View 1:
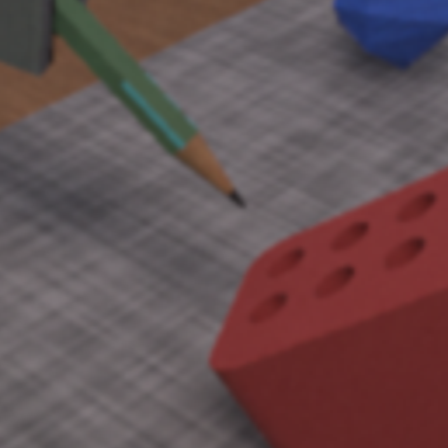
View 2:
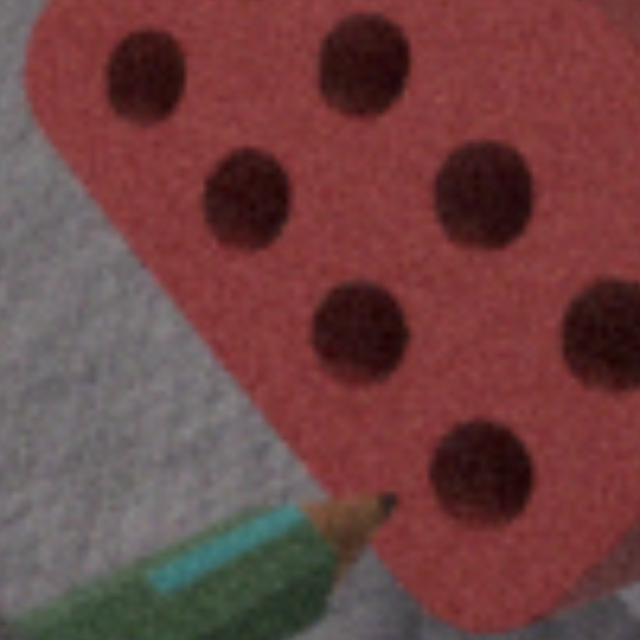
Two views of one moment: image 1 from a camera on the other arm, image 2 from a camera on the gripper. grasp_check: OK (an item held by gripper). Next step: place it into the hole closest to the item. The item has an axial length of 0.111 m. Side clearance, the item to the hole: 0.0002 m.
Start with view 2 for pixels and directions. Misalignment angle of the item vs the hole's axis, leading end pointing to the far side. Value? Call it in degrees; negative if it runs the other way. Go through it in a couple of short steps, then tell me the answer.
Leading end at (393, 499)
30 mm back along its center line: (226, 594)
If it were straight, that would be at (191, 532)
The difference has a component of 20.4 px to the near side
At about 11.83 px/mm, that's 20.4 / 11.83 = 1.7 mm
Its tail end leans asin(1.7 / 30) = 3° that way, so its leading end points to the far side
=> 3
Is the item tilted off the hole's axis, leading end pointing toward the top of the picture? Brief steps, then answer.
Leading end at (393, 499)
30 mm back along its center line: (226, 594)
If it were straight, that would be at (191, 532)
The difference has a component of 66.3 px toward the bottom of the picture
At about 14.18 px/mm, that's 66.3 / 14.18 = 4.7 mm
Its tail end leans asin(4.7 / 30) = 9° that way, so its leading end points toward the top of the picture
=> Yes
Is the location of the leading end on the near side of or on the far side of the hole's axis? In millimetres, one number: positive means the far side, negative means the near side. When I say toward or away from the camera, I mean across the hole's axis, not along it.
-0.1
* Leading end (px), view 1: (244, 207)
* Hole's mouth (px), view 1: (286, 262)
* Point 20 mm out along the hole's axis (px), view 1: (241, 200)
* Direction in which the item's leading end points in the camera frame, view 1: [0.68, 0.73, 0.05]
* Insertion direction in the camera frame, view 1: [0.59, 0.79, 0.17]
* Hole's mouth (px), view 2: (481, 475)
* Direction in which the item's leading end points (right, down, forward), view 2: [0.36, 0.06, 0.93]
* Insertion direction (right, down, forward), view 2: [0.44, 0.19, 0.88]
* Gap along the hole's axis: 17.7 mm
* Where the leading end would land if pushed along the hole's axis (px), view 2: (483, 482)
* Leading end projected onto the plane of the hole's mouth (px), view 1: (284, 263)
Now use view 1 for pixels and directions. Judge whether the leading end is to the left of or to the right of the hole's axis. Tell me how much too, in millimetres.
0.4 mm left
